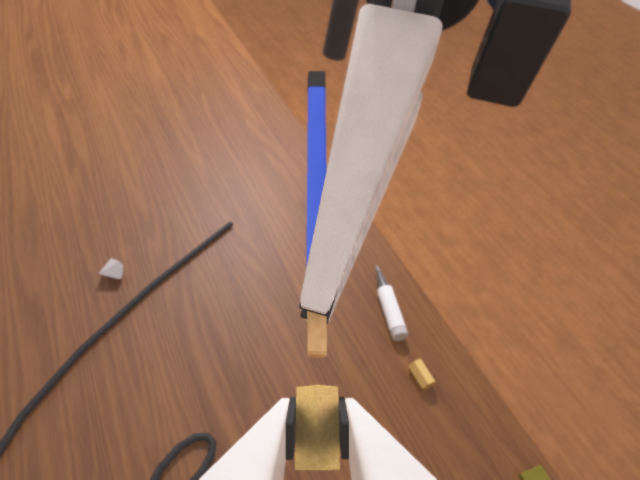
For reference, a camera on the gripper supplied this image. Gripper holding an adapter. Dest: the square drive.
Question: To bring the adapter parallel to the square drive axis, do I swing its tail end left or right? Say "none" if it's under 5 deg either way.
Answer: none
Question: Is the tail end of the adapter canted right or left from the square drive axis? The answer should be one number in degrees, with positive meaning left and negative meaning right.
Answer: 0
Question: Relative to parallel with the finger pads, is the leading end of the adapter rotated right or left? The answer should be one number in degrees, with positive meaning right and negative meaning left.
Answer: 0
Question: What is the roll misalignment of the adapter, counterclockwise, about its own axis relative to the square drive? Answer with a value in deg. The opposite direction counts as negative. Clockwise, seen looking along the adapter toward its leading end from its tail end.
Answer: 0
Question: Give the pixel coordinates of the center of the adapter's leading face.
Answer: [317, 388]
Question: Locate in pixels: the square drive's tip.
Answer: [317, 356]
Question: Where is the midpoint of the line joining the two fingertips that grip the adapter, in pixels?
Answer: [317, 412]
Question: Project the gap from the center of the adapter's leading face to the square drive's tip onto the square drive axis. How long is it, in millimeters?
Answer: 10.2 mm
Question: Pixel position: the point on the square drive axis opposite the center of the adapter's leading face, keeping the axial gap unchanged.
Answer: [317, 388]
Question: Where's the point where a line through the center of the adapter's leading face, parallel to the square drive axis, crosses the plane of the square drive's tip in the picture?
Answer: [317, 356]
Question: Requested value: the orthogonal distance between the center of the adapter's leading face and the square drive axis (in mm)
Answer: 0.0 mm
